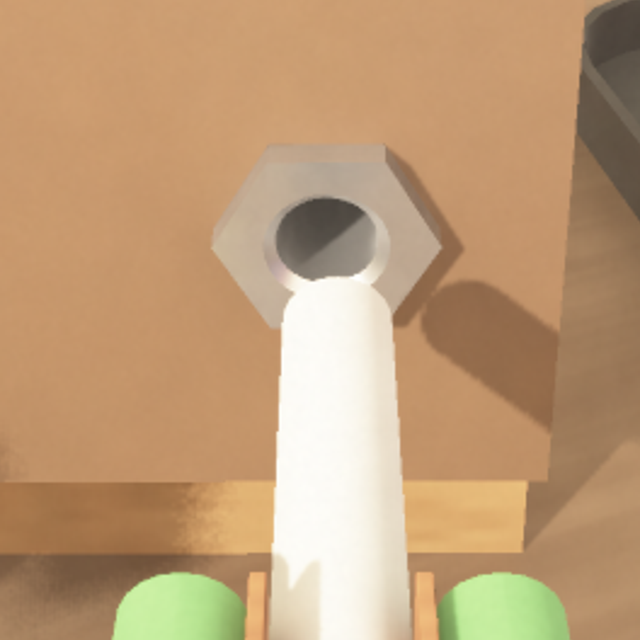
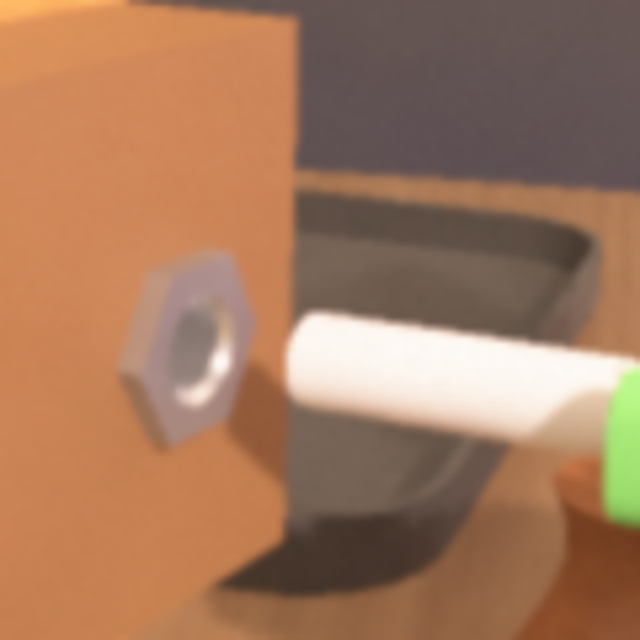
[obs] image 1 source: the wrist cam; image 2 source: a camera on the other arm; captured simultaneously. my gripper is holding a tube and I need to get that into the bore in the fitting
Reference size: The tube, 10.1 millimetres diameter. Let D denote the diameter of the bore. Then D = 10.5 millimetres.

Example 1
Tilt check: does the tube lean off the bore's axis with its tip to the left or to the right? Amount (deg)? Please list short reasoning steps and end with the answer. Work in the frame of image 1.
Tip at (337, 323)
30 mm back along its center line: (339, 549)
If it were straight, that would be at (341, 568)
The difference has a component of 1.7 px to the left
At about 13.13 px/mm, that's 1.7 / 13.13 = 0.1 mm
Its tail end leans asin(0.1 / 30) = 0° that way
Final answer: 0 deg

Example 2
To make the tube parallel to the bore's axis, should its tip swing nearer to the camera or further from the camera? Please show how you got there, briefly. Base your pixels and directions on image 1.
If it were straight, the tube would be seen about 38° from end-on
It's seen about 34° from end-on
Its tail end leans 38 - 34 = 4° nearer to the camera, so its tip points further from the camera
Final answer: Nearer

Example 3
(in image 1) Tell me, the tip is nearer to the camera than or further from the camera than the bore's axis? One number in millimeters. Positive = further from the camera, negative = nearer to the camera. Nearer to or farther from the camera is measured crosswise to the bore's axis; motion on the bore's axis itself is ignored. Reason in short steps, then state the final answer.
Image 1: tip at (337, 323), bore at (326, 247)
Image 2: tip at (311, 359), bore at (201, 349)
Let g be the gap along the axis, d the offset away from image 1's camera, and s the offset to the right in image 1
s ≈ 0.9 mm
In image 1 it looks 7.0 mm out along the axis: 0.58 g + 0.82 d = 7.0
In image 2 it looks 12.1 mm out along the axis: 0.85 g + 0.21 d + 0.49 s = 12.1
Solving: g = 14.1 mm, d = -1.4 mm
Final answer: -1.4
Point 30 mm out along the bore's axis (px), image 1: (328, 454)
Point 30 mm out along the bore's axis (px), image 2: (435, 404)
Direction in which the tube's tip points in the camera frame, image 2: [-0.80, -0.13, 0.58]
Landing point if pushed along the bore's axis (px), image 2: (206, 335)
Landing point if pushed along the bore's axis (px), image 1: (336, 236)

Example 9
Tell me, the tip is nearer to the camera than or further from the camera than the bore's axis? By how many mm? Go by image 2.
0.3 mm further
